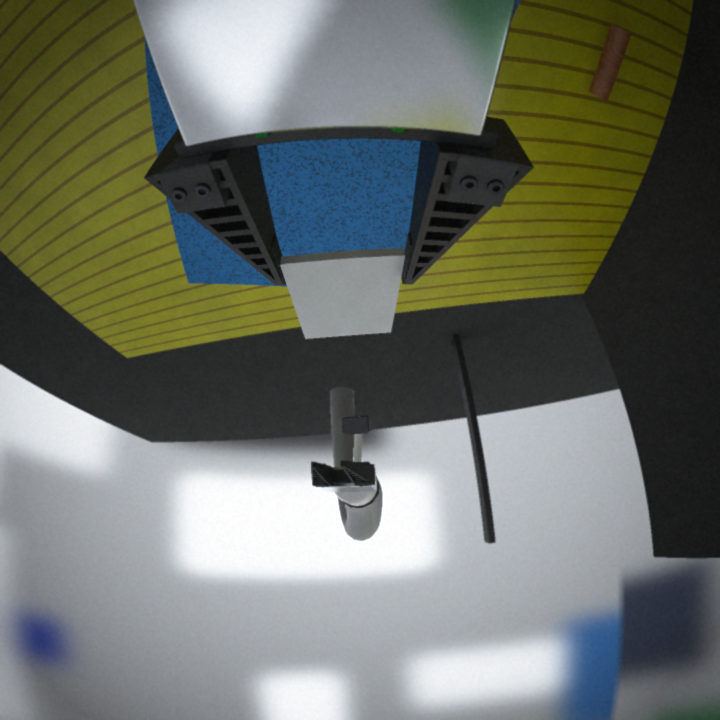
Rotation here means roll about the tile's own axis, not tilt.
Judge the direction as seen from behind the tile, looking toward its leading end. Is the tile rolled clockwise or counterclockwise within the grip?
Counterclockwise
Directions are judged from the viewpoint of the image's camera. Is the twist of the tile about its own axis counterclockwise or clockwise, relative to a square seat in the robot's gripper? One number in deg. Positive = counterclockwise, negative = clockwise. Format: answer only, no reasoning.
5
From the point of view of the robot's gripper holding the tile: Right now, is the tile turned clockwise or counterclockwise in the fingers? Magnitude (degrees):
Counterclockwise, 5°
